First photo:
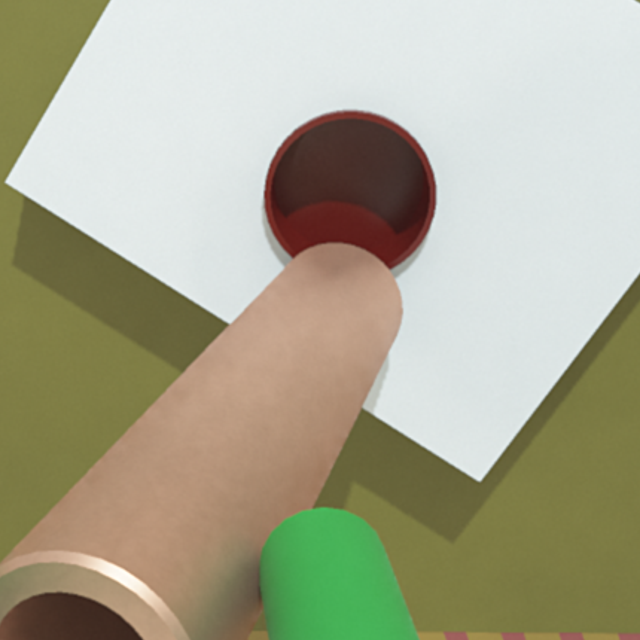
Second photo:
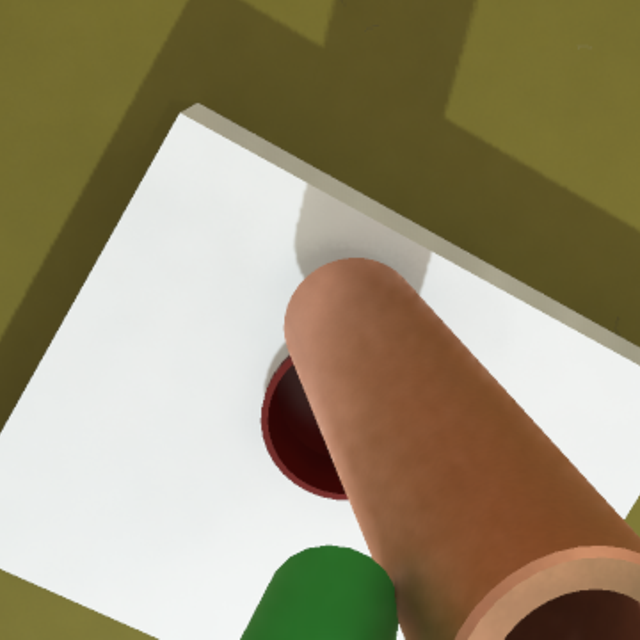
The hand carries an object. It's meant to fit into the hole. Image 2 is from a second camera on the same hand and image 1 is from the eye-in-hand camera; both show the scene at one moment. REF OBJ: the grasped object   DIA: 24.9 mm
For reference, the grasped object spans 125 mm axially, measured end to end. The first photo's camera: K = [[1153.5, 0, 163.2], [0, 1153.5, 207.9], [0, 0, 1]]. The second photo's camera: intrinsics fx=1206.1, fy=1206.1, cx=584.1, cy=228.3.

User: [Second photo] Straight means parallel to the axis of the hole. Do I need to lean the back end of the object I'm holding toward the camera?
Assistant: No.
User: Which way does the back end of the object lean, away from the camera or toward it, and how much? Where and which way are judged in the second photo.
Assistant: Toward the camera, 2 degrees.
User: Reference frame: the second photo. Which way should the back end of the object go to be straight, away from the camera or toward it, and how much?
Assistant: Away from the camera, 2 degrees.
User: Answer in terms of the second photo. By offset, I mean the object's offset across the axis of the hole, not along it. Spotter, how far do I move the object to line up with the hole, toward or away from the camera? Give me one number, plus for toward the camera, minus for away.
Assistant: -20.4 mm
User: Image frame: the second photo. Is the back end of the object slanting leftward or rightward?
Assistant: It slants rightward.
